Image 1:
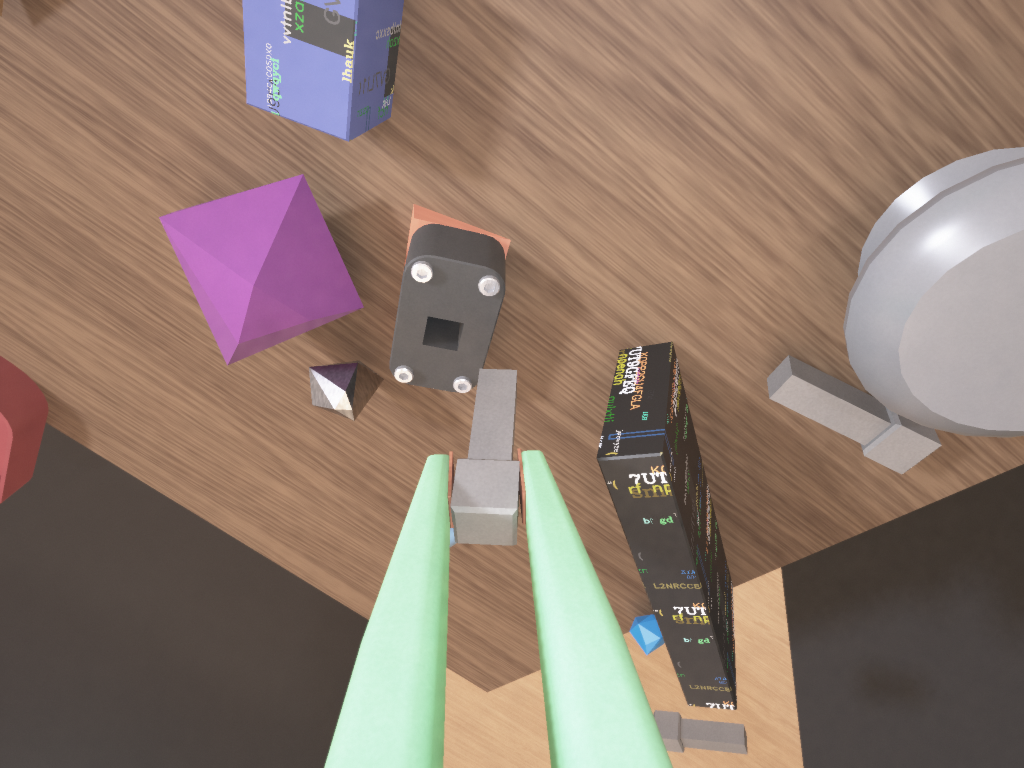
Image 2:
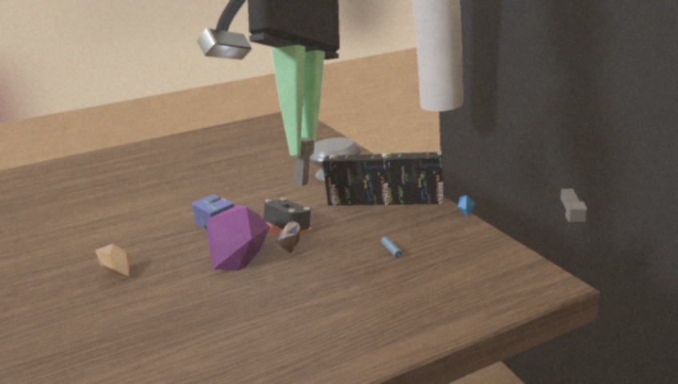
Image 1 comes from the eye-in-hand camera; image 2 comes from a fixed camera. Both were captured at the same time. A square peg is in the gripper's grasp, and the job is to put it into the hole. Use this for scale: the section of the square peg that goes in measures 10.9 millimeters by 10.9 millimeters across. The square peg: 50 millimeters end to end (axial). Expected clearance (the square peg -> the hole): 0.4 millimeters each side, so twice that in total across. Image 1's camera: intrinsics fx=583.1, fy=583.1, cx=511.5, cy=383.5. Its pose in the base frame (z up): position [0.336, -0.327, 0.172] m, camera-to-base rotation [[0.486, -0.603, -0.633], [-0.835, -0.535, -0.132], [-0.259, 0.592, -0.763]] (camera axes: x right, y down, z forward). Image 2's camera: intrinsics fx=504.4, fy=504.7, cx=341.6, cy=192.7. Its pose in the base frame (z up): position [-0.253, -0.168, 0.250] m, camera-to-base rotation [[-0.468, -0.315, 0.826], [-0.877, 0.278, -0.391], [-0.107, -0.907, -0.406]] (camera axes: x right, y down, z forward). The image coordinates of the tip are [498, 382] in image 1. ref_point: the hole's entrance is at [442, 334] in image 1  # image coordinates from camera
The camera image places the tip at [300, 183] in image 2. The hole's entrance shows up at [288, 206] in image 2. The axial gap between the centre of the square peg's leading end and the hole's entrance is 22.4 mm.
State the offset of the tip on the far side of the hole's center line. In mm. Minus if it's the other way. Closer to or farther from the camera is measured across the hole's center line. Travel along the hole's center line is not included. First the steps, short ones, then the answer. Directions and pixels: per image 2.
Image 2: tip at [300, 183], hole at [288, 206]
Image 1: tip at [498, 382], hole at [442, 334]
Let g be the gap along the axis, d the offset away from image 2's camera, and s the offset to the right in image 2
s ≈ 11.8 mm
In image 2 it looks 25.1 mm out along the axis: 0.97 g + 0.26 d = 25.1
In image 1 it looks 12.2 mm out along the axis: 0.61 g - 0.57 d + 0.55 s = 12.2
Solving: g = 22.2 mm, d = 13.7 mm
Answer: 13.7
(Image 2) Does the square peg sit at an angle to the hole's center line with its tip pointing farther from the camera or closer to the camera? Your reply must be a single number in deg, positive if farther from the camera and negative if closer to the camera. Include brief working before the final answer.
If it were straight, the square peg would be seen about 78° from end-on
It's seen about 74° from end-on
Its back end leans 78 - 74 = 4° closer to the camera, so its tip points farther from the camera
Answer: 4
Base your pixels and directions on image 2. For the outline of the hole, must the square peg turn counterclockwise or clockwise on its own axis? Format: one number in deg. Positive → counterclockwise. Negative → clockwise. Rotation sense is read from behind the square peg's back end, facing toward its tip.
-14
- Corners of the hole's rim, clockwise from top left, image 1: [427, 316], [464, 323], [457, 351], [422, 344]
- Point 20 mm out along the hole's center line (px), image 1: [438, 374]
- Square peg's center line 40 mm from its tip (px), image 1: [487, 494]
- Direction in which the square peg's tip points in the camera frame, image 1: [0.05, -0.69, 0.72]
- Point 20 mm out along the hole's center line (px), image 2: [289, 187]
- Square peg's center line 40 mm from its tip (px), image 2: [303, 148]
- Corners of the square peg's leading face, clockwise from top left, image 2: [293, 183], [299, 181], [307, 184], [301, 186]
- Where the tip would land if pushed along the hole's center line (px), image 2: [299, 203]
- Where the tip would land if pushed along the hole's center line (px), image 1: [498, 336]
